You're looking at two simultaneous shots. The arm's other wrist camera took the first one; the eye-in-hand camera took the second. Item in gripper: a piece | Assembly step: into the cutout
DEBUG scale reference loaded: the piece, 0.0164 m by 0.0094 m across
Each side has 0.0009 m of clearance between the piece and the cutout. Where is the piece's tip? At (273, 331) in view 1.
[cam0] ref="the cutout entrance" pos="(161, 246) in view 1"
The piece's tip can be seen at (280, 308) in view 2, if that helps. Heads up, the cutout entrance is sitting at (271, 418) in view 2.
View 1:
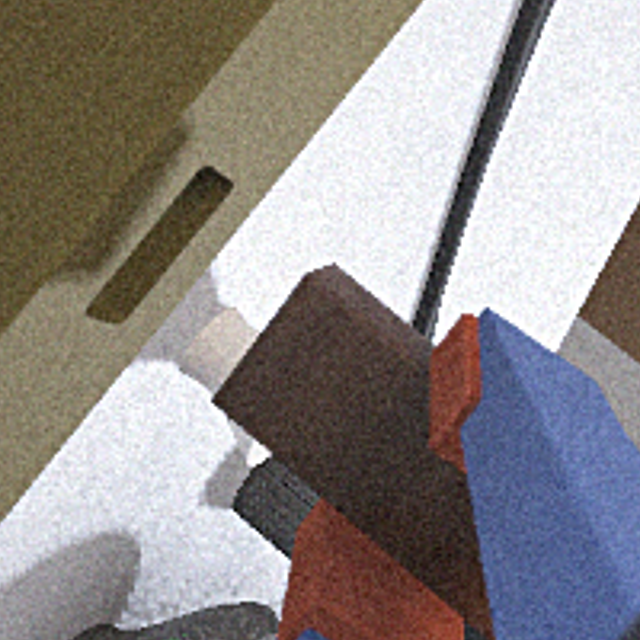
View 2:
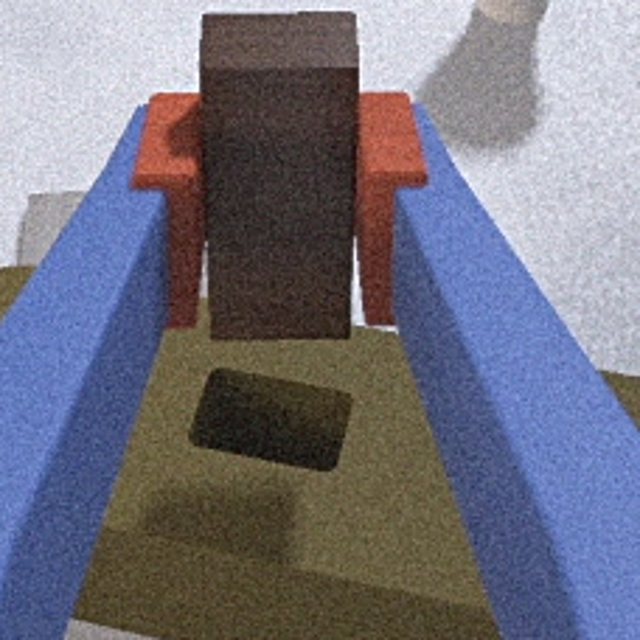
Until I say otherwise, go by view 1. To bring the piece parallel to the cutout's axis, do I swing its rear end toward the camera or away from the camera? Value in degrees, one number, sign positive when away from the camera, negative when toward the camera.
-3.8
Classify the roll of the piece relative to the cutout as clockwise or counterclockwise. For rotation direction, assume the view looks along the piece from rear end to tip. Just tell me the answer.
Counterclockwise
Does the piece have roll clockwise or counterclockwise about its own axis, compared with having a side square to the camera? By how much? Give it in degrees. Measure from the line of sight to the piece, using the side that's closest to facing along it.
Counterclockwise, 19.4°
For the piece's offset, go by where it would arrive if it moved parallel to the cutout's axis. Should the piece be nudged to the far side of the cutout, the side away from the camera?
No
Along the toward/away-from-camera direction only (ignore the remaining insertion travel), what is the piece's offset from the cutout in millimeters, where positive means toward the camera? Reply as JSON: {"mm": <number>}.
{"mm": -6.4}
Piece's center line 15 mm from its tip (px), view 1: (389, 428)
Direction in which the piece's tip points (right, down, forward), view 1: [-0.77, -0.62, 0.16]
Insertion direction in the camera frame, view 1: [-0.77, -0.59, 0.22]
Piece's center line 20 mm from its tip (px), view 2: (279, 183)
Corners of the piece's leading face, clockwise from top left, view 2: (212, 279), (348, 277), (351, 339), (209, 341)
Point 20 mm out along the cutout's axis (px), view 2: (265, 310)
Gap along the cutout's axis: 12.4 mm
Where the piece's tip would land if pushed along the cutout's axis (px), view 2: (283, 373)
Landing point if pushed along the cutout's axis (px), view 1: (182, 255)
